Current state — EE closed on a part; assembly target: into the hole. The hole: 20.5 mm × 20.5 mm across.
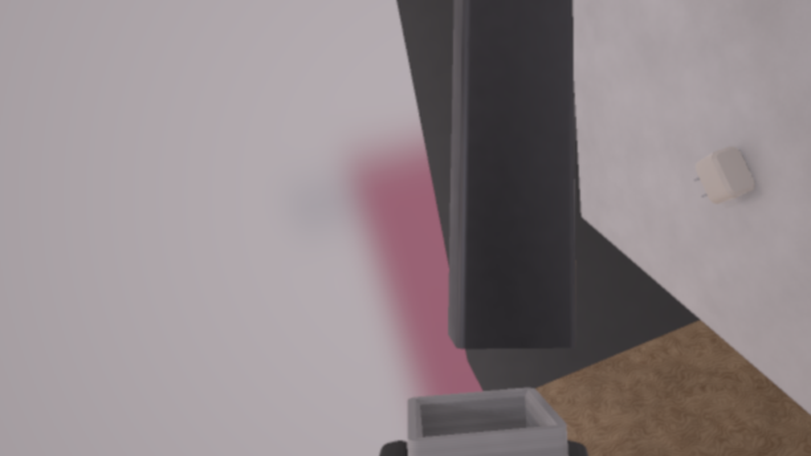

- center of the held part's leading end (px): (507, 340)
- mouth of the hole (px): (479, 410)
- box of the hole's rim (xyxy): [419, 391, 550, 435]
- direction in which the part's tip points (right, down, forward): [-0.01, 0.99, -0.12]
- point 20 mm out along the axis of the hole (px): (474, 295)
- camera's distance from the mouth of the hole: 10.6 cm
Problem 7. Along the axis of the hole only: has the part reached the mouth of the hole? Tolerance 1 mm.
no
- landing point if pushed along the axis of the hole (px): (510, 408)
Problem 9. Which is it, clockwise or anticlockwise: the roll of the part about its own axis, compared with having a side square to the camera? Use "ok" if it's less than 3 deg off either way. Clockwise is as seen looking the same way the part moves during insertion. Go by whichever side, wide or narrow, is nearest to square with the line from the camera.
anticlockwise
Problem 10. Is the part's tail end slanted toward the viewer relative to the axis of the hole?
no
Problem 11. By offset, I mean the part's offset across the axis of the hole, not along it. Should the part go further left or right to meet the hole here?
left
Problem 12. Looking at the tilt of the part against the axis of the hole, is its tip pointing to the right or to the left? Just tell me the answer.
left
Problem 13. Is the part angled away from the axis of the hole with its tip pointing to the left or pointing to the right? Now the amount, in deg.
3 deg left
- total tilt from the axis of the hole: 4 deg
